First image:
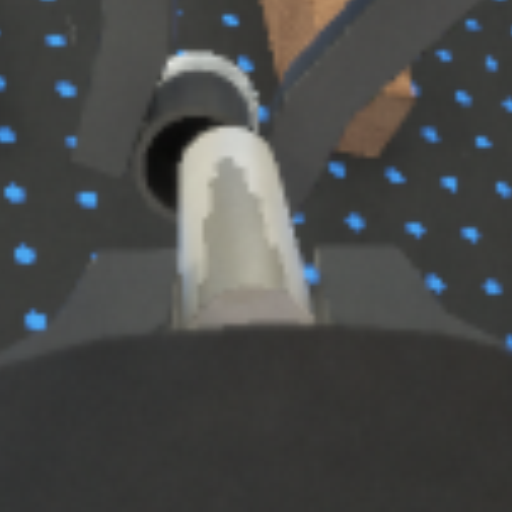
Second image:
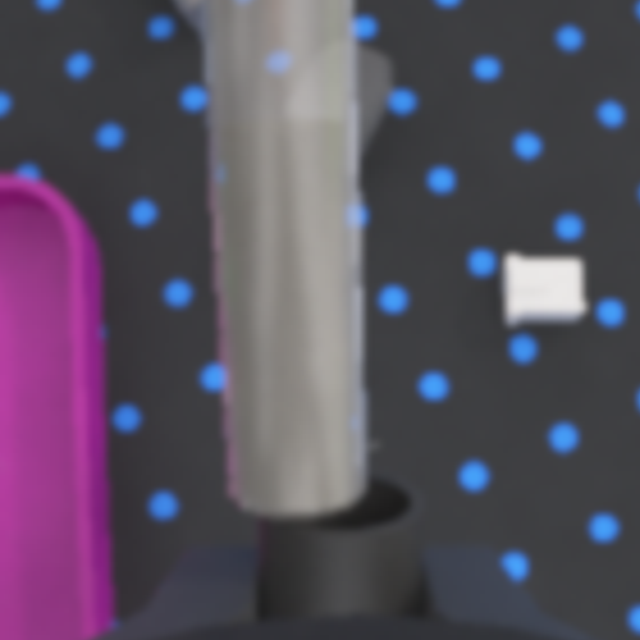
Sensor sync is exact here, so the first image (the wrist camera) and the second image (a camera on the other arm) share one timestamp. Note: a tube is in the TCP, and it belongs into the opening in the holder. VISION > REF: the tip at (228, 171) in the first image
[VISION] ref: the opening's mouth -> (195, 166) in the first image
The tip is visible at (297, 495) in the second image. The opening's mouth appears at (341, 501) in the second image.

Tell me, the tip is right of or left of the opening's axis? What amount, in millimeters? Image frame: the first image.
right, 4.8 mm

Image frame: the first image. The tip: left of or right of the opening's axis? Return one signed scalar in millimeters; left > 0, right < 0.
-4.8

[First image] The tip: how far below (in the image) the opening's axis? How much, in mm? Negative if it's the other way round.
0.5

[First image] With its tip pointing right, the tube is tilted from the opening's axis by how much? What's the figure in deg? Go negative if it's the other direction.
-1.3

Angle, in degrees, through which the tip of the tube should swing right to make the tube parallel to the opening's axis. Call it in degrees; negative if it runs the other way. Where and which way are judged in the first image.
1.3
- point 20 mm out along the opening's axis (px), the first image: (194, 201)
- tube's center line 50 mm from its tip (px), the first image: (243, 284)
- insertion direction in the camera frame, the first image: [-0.02, -0.36, 0.93]
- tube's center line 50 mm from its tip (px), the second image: (278, 20)
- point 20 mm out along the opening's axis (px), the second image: (341, 323)
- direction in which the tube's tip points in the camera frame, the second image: [0.03, 0.88, 0.48]
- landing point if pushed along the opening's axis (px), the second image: (297, 505)
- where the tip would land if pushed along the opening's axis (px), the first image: (227, 170)

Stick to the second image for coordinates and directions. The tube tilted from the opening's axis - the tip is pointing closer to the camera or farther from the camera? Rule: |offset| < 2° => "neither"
neither

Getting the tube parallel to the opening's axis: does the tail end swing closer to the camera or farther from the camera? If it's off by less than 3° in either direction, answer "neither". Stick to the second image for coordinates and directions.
neither
